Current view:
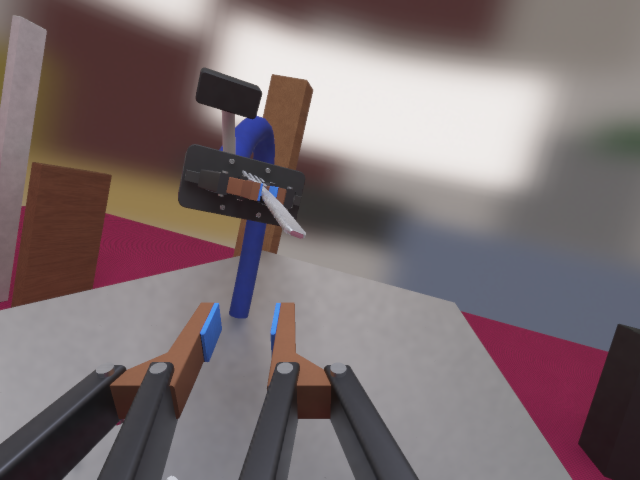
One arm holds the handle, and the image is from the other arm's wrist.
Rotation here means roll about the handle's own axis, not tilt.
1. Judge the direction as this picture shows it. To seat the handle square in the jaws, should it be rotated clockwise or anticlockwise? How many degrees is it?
Anticlockwise, 10°
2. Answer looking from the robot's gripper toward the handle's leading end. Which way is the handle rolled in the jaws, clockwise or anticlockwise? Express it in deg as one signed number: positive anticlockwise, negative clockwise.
10
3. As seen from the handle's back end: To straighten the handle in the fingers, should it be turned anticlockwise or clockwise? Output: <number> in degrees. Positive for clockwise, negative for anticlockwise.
10
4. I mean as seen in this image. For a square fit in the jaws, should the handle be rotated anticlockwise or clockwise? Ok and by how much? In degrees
Anticlockwise, 10°
